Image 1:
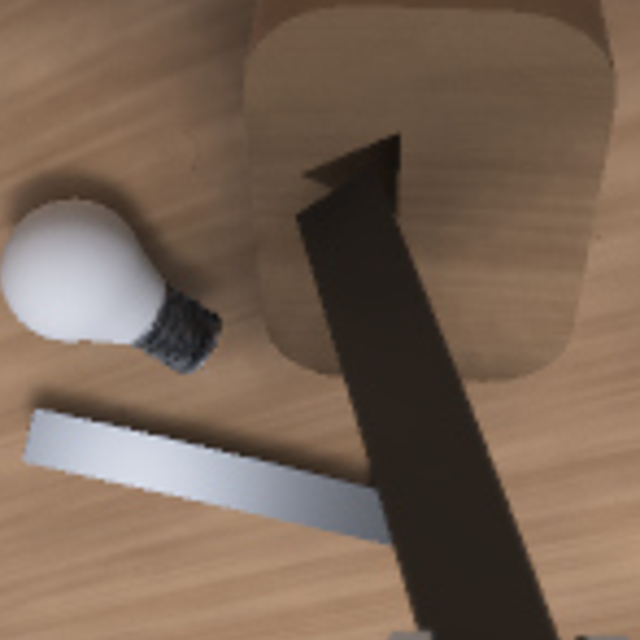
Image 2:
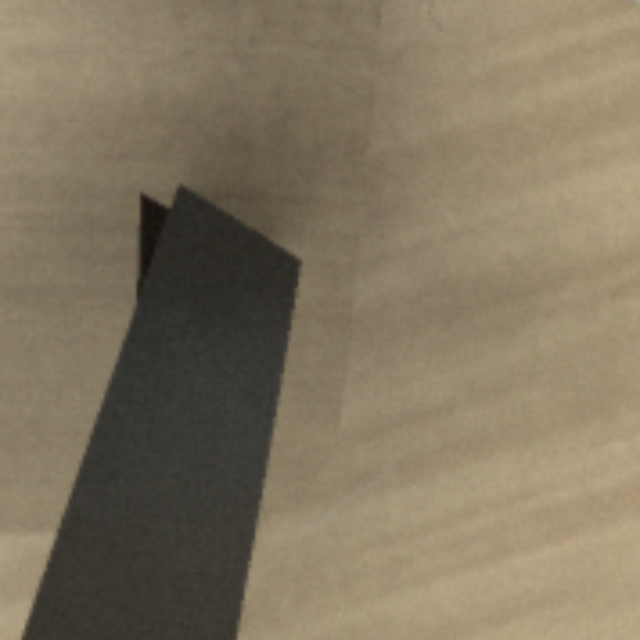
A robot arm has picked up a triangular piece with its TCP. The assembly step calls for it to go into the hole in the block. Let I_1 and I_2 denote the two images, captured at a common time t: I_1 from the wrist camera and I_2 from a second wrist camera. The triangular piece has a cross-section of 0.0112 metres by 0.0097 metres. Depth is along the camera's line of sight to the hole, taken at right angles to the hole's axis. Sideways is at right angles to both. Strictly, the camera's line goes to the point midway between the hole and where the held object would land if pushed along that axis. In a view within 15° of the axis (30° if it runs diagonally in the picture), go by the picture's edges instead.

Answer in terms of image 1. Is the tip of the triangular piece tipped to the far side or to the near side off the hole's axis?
Far side
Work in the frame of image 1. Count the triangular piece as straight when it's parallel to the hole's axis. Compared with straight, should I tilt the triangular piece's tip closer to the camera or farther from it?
Closer to the camera.
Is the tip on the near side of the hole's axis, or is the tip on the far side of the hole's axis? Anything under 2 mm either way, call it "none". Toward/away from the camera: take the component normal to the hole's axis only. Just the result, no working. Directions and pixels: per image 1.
Far side
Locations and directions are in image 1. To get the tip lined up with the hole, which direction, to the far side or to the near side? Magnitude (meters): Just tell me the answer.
0.0030 m to the near side
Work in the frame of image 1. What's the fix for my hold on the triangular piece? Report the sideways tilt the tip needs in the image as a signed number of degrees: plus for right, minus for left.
13°
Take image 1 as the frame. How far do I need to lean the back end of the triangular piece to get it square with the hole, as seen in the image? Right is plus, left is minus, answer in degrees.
-13°
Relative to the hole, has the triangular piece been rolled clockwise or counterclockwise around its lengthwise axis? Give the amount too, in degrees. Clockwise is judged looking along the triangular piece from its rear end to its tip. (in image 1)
1 degree counterclockwise
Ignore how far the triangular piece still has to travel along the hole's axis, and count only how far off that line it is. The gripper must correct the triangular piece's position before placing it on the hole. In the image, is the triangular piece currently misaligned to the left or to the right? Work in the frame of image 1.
To the left
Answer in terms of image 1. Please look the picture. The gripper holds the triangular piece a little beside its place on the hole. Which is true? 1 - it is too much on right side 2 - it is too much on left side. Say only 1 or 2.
2
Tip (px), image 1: (348, 208)
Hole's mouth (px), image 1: (365, 175)
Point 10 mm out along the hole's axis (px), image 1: (363, 231)
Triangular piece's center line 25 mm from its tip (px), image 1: (393, 331)
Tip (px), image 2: (218, 250)
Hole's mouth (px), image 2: (187, 273)
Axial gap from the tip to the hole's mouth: 0.0028 m
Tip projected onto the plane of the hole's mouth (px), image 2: (214, 241)
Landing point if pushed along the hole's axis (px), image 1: (349, 192)
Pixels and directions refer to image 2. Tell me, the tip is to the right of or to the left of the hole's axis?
Right
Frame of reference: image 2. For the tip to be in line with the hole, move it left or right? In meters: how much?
0.0030 m left
